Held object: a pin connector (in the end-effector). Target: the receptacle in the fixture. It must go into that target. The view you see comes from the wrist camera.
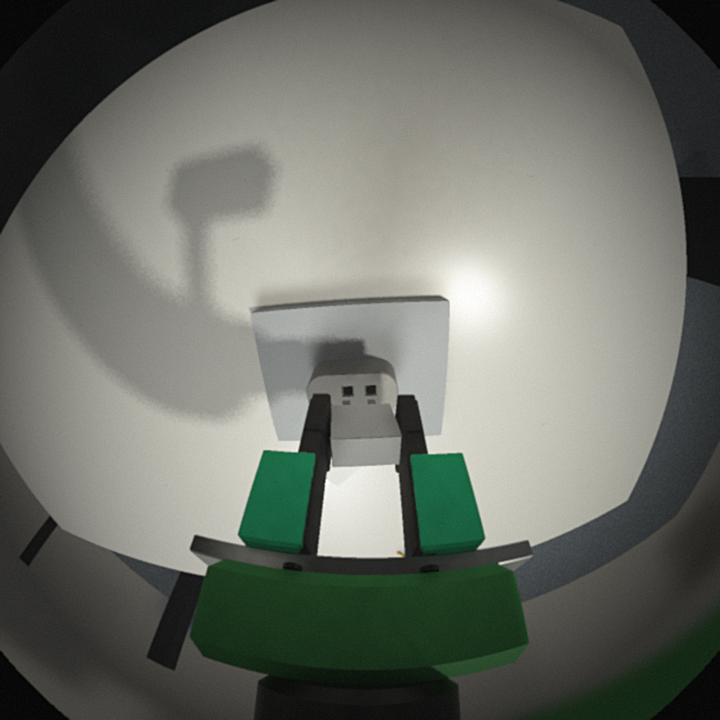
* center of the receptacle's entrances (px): [359, 390]
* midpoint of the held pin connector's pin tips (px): [358, 403]
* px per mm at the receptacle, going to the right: 1.9
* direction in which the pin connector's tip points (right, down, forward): [-0.07, -0.30, 0.95]
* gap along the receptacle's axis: 11.0 mm
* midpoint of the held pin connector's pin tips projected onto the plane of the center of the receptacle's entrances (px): [359, 392]
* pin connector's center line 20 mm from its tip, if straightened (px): [357, 427]
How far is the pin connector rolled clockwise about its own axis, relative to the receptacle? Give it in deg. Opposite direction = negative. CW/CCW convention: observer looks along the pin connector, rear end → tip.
4
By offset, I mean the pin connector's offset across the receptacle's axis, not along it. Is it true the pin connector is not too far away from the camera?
No
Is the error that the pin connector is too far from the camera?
Yes
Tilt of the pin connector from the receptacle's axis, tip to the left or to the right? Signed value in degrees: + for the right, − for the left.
-5
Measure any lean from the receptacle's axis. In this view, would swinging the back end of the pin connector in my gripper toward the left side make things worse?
No
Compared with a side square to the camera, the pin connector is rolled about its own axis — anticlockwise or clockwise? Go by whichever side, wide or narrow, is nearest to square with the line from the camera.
clockwise
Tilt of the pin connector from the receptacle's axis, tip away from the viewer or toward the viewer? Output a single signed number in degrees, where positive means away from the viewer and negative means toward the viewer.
6
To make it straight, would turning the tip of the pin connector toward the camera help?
Yes
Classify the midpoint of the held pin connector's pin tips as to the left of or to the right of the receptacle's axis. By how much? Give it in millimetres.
0.1 mm left
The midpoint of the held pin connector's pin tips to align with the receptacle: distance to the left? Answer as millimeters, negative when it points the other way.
-0.1
